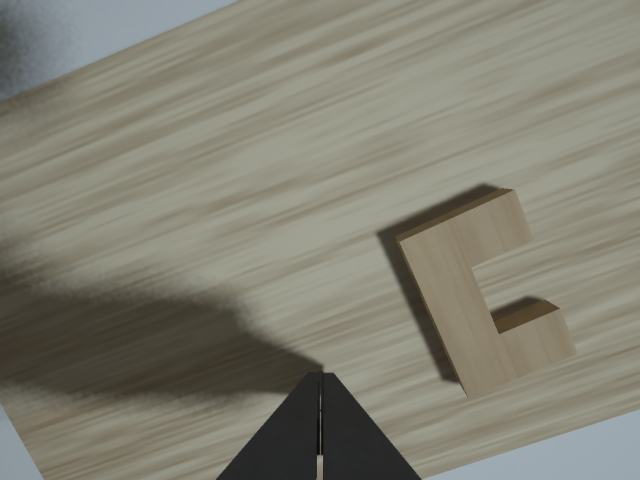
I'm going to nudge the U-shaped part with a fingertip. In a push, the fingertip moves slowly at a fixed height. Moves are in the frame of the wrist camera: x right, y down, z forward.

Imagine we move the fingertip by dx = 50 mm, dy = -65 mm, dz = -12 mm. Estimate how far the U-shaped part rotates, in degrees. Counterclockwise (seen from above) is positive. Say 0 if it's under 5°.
-29

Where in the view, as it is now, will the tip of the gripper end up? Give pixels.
[444, 236]

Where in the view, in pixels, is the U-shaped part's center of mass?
[477, 297]

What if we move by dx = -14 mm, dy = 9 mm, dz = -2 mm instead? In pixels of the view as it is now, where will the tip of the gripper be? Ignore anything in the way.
[287, 409]

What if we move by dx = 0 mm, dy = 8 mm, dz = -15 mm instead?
[320, 420]

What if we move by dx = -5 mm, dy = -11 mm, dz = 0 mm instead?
[308, 361]
